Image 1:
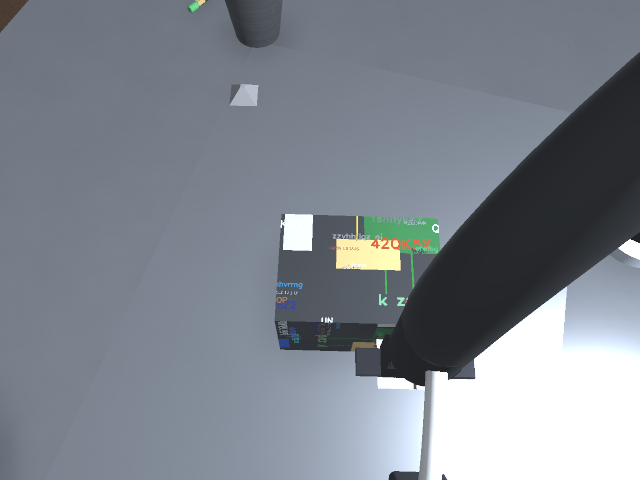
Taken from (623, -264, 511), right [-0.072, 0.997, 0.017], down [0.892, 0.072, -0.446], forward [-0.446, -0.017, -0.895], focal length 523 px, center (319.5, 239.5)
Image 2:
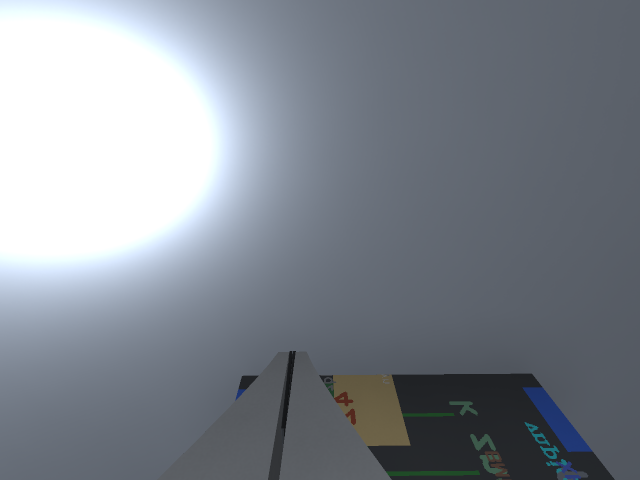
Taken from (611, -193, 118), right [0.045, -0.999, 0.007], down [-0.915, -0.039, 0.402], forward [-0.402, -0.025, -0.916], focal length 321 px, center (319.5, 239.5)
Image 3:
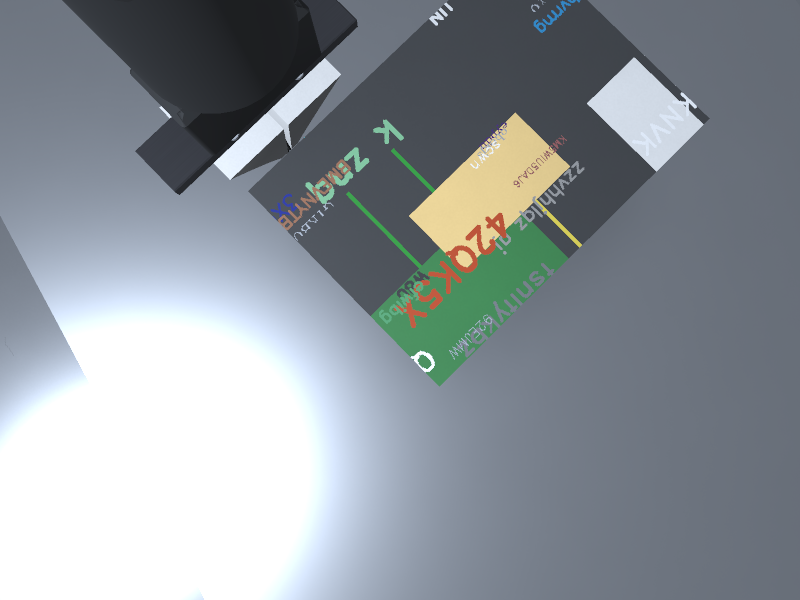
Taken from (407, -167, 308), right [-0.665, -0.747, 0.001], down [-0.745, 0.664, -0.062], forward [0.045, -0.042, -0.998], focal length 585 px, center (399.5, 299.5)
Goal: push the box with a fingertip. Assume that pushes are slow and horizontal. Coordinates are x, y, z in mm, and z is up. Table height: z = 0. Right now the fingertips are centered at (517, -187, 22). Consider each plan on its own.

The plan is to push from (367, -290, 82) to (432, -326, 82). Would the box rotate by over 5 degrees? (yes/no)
yes

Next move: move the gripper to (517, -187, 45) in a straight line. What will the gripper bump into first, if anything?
Nothing

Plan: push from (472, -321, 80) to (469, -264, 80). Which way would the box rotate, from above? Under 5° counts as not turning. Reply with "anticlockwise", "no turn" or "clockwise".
anticlockwise

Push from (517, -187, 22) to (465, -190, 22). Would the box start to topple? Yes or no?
No

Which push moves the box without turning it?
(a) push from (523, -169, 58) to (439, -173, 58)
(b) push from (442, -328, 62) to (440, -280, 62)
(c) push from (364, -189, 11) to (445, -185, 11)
(b)
